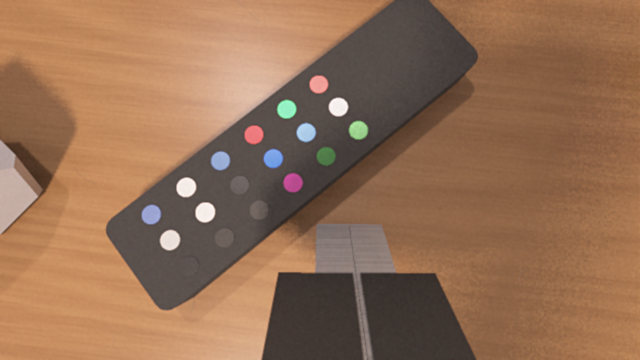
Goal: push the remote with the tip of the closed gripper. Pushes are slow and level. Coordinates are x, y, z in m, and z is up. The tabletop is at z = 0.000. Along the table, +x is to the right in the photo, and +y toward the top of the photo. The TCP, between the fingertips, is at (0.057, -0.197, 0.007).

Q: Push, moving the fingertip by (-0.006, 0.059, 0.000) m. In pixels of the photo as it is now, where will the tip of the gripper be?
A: (332, 94)

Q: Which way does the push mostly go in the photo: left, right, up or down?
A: up

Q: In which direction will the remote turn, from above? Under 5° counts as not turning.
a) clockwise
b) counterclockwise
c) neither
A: b
